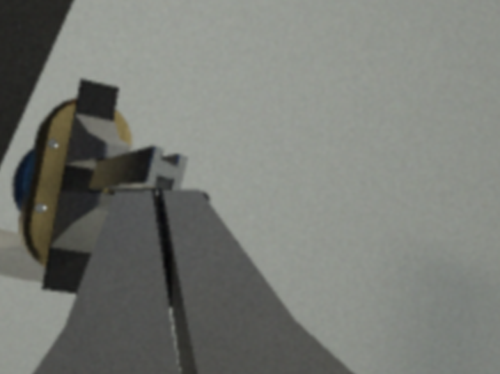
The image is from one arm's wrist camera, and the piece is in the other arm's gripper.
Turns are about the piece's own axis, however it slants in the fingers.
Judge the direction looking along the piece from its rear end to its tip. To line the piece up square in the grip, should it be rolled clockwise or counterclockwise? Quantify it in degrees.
7 deg clockwise
